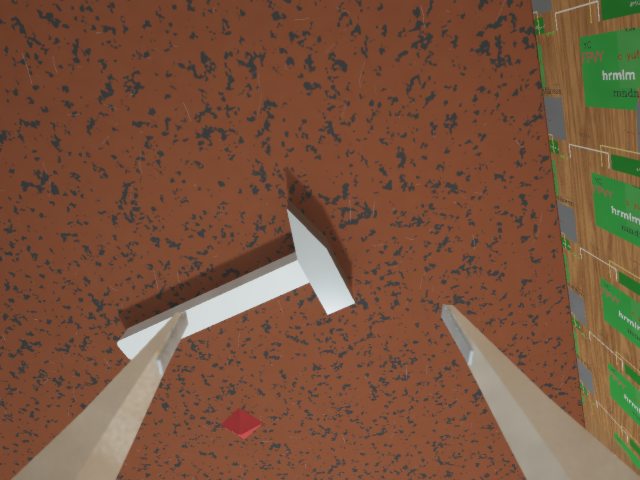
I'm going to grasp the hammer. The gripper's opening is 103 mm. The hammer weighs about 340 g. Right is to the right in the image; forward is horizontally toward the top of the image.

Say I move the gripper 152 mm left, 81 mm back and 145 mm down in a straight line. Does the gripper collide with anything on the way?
Yes.
